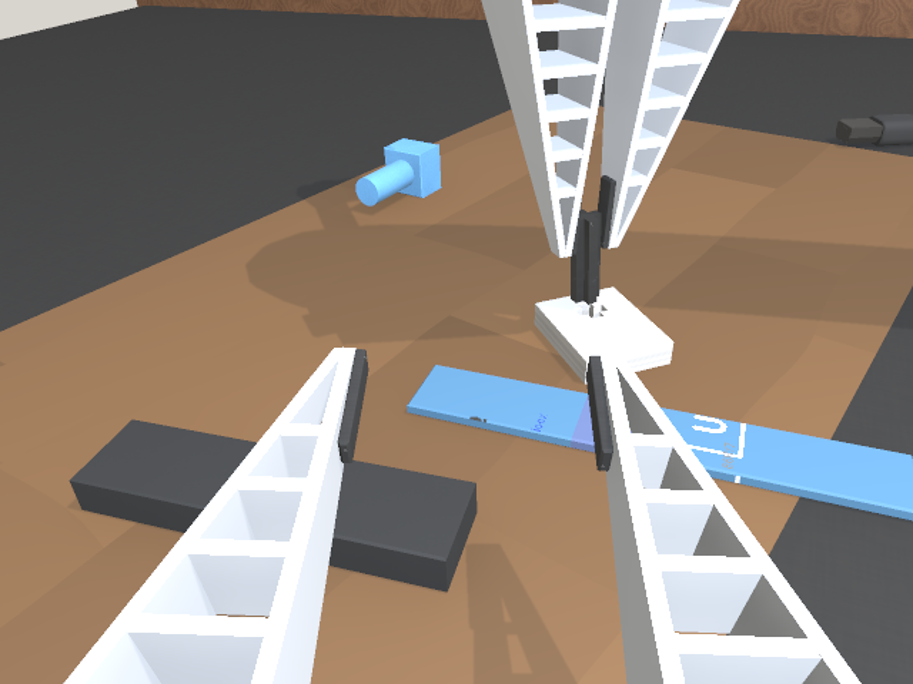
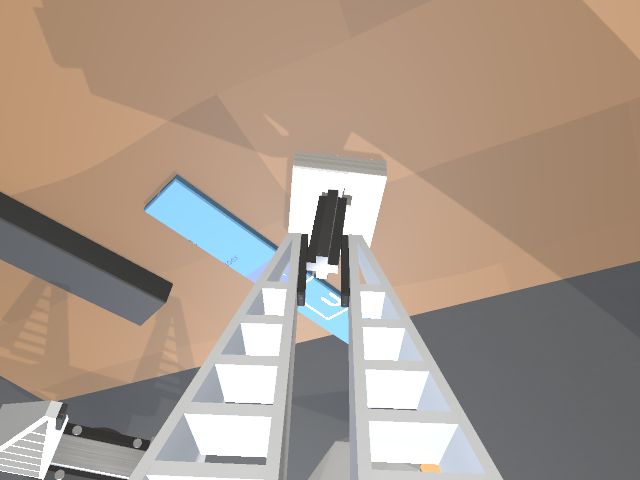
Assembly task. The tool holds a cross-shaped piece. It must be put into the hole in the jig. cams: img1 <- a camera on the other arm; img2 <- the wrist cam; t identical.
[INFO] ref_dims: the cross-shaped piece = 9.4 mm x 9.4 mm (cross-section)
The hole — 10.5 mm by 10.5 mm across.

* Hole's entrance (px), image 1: (591, 309)
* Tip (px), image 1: (585, 297)
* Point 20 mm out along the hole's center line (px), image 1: (595, 257)
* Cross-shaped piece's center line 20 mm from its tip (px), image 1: (585, 245)
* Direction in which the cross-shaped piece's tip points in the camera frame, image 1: [0.09, 0.82, 0.57]
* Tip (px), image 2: (333, 200)
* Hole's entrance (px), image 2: (336, 199)
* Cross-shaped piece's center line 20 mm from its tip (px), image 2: (326, 241)
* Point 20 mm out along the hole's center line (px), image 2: (334, 239)
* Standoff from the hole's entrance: 3.8 mm
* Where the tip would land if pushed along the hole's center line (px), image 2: (333, 193)
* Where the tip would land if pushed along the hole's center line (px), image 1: (584, 306)

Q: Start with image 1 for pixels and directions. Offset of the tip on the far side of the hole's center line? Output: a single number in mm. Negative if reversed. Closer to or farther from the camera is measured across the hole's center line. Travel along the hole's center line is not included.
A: 1.5

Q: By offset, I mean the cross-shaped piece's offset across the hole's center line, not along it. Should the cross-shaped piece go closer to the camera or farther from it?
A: Closer

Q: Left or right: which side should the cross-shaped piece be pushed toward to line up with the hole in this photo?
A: right

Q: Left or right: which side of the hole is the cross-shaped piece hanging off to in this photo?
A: left

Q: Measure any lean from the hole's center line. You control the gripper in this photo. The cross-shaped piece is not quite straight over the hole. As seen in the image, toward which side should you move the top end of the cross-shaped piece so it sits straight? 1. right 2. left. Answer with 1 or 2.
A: 1

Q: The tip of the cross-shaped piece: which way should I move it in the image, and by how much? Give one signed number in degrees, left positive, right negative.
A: 3°
